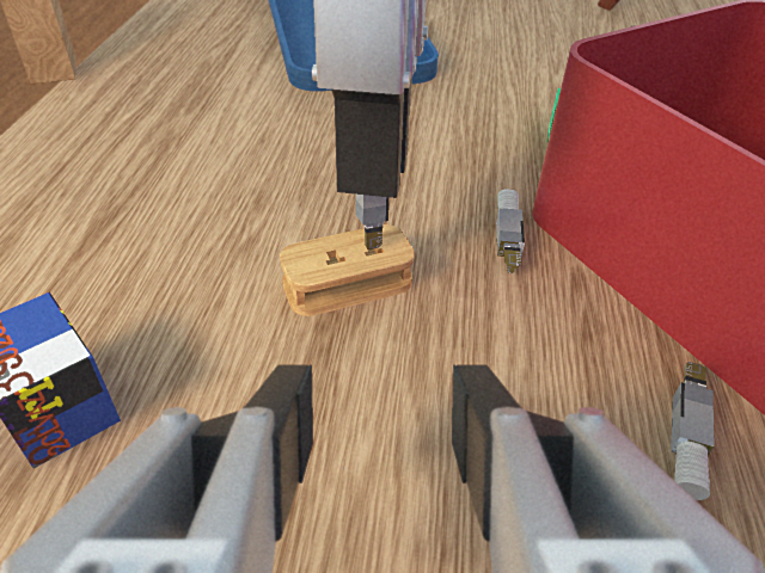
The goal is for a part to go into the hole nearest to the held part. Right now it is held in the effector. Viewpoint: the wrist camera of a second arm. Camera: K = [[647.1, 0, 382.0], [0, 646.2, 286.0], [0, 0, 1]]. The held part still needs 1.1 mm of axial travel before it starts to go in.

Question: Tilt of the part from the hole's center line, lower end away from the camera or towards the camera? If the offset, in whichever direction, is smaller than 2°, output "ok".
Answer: Towards
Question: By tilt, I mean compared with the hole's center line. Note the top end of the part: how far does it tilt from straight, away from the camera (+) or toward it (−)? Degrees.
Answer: 8°
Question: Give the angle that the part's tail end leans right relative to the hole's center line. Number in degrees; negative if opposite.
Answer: 0
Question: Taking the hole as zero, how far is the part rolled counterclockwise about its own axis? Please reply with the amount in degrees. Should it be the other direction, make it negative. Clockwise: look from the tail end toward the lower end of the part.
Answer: 0
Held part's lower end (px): (371,246)
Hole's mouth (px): (372,248)
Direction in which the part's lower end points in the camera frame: [-0.03, 0.81, 0.58]
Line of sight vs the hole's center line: 50°
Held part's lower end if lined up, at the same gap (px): (372,246)
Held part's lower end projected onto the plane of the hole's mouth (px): (371,248)
